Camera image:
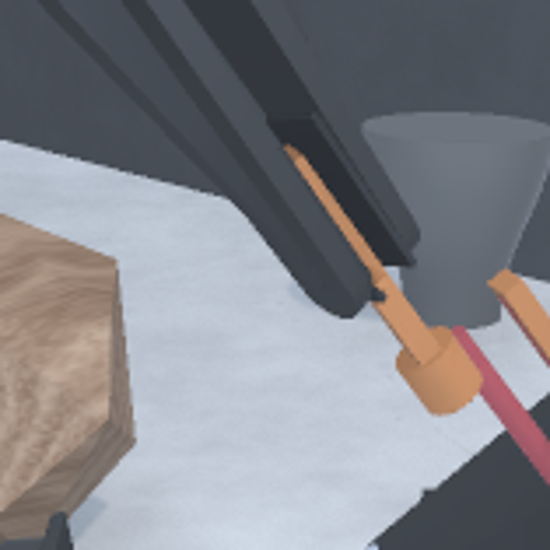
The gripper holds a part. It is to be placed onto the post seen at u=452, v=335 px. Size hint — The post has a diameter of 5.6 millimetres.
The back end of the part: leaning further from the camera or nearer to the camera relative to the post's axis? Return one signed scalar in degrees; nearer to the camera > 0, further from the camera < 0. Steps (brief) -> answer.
Leading end at [455, 393]
20 mm back along its center line: [398, 315]
If it were straight, that would be at [395, 315]
The difference has a component of 1.9 px nearer to the camera
At about 2.35 px/mm, that's 1.9 / 2.35 = 0.8 mm
Its back end leans asin(0.8 / 20) = 2° that way, so its leading end points further from the camera
Answer: 2
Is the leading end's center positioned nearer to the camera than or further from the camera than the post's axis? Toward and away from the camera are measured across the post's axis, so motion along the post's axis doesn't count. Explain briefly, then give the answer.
Leading end at [455, 393], post at [452, 335]
Gap along the axis ≈ 0.9 mm
Pushed straight on, it lands at [457, 396]
Its miss has a component of 51.4 px nearer to the camera
Scale that way ≈ 2.45 px/mm
Offset = 51.4 / 2.45 = 21.0 mm
Answer: Nearer
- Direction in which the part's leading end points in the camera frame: [0.54, 0.74, 0.41]
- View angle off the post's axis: 63 degrees
